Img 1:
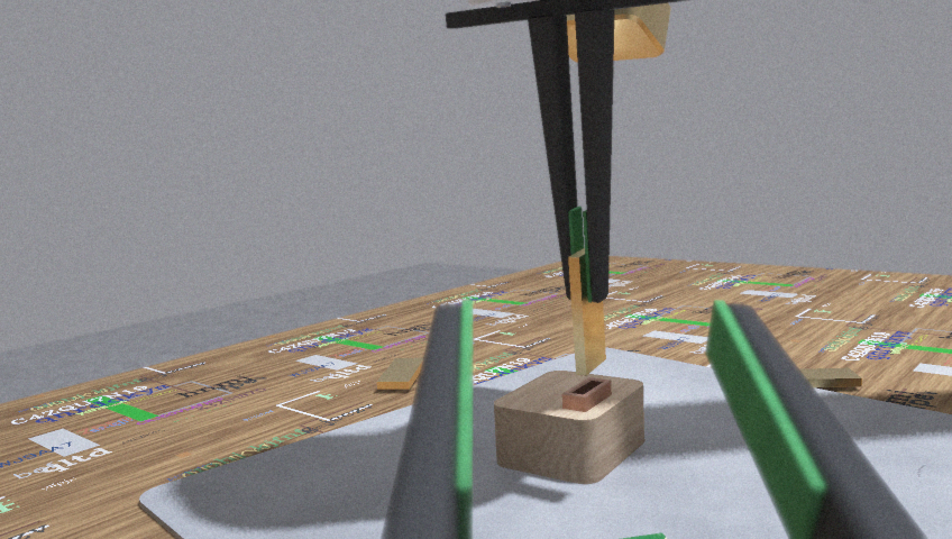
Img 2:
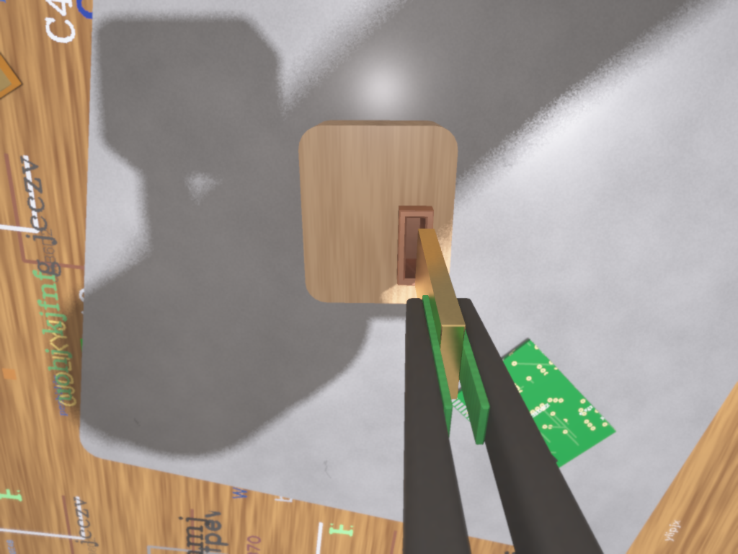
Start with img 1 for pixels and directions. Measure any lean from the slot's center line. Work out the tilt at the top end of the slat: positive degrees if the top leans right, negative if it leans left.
-2°

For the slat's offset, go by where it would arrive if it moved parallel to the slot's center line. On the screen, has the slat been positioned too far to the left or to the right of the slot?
It has been positioned too far to the right.

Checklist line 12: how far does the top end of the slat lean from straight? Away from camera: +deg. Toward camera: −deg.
-6°

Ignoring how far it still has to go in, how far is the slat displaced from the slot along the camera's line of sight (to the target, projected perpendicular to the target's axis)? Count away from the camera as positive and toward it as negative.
-0.7 mm

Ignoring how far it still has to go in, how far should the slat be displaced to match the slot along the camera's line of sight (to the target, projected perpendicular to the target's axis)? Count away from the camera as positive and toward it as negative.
+0.7 mm
